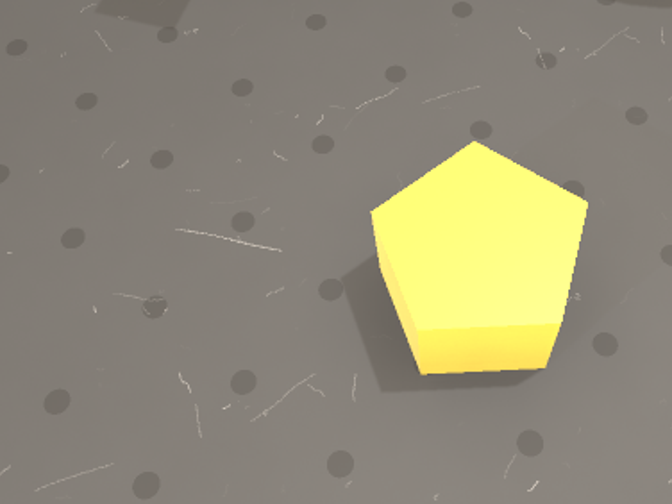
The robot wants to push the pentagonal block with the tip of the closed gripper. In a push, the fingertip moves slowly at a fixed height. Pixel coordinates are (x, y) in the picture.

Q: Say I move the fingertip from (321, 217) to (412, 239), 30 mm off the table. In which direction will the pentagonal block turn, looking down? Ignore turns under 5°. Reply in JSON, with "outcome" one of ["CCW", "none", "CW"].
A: {"outcome": "none"}
